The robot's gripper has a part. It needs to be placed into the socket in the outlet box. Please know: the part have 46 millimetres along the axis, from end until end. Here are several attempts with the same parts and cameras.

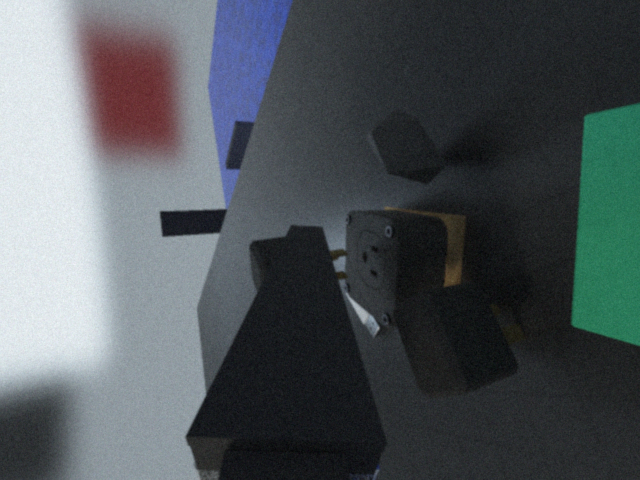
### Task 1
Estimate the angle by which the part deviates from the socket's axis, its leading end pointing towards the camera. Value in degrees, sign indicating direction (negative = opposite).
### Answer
0
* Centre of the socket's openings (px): [369, 259]
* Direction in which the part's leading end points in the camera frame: [0.94, -0.14, 0.32]

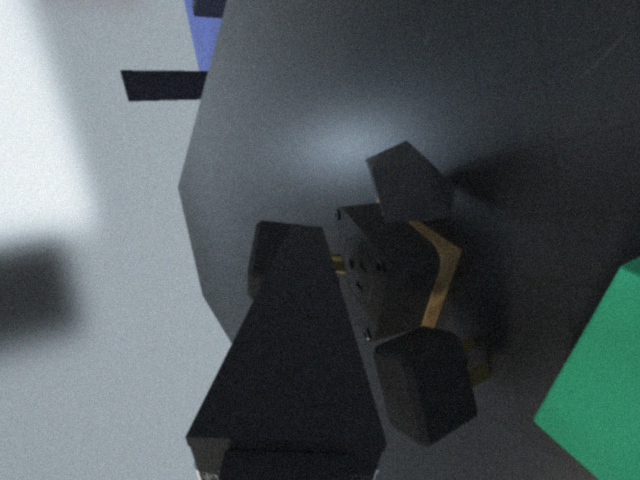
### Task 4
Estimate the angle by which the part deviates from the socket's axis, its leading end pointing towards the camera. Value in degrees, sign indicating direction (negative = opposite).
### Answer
10
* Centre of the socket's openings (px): [356, 270]
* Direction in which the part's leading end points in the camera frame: [0.99, 0.11, 0.12]

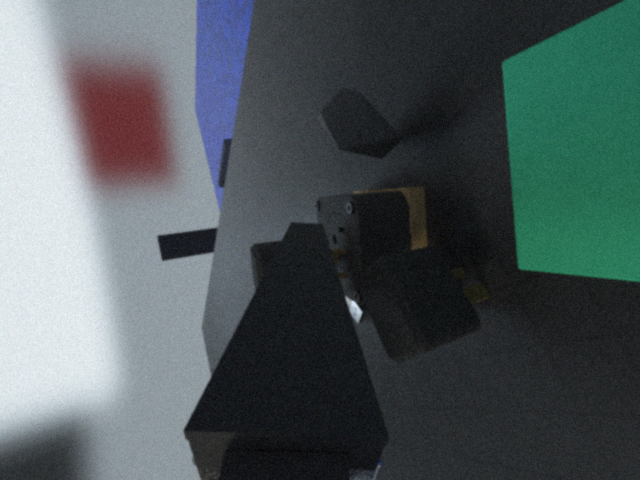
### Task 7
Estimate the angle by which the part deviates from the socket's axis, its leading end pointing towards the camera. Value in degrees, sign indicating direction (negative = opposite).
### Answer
2
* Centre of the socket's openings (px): [338, 240]
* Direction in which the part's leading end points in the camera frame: [0.96, -0.12, 0.27]

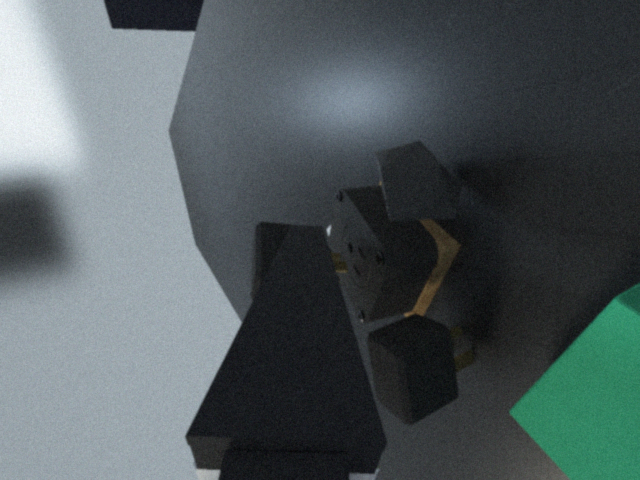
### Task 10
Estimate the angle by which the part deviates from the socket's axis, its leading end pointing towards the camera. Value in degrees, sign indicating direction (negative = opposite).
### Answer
2
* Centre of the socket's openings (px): [355, 255]
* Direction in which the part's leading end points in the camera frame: [0.96, 0.08, 0.27]

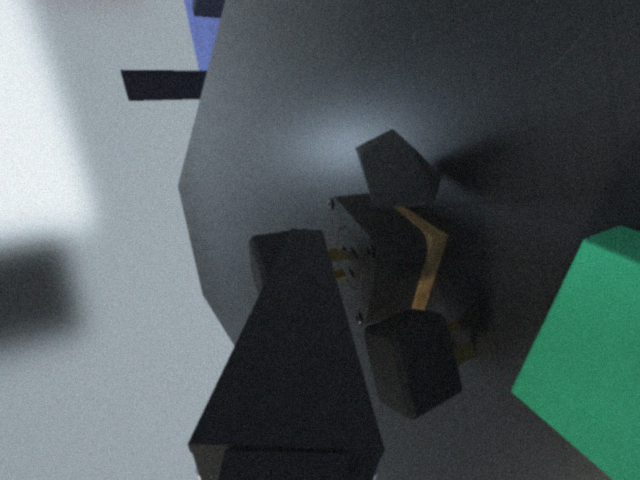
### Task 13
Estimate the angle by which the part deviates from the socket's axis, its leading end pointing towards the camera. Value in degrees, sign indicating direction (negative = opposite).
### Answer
0
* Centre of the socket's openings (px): [348, 257]
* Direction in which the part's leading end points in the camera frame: [0.94, -0.14, 0.32]

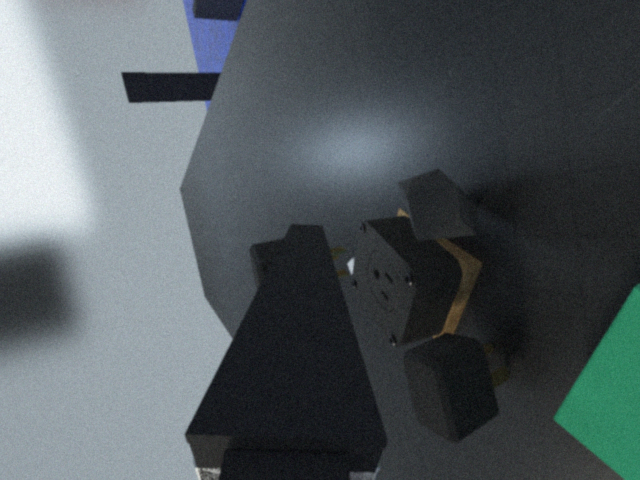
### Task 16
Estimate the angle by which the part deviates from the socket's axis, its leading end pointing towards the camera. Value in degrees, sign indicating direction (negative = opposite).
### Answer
3
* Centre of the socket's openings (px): [381, 280]
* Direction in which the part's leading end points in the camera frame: [0.94, -0.19, 0.27]

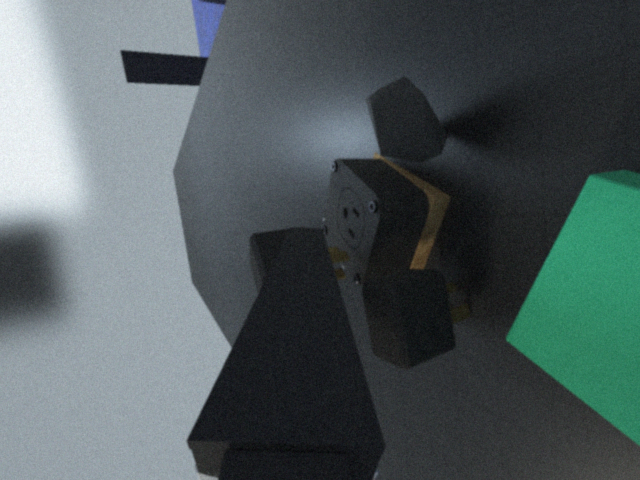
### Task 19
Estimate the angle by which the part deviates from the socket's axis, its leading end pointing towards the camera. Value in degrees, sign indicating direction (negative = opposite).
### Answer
1
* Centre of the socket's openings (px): [349, 218]
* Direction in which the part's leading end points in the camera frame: [0.94, -0.14, 0.32]

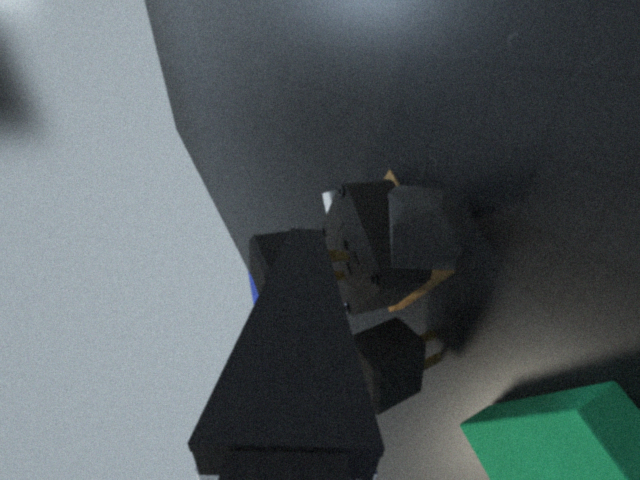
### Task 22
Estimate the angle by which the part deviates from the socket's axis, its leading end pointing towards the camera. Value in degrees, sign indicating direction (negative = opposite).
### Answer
-3
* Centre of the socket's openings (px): [349, 254]
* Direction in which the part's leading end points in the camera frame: [0.92, -0.12, 0.37]
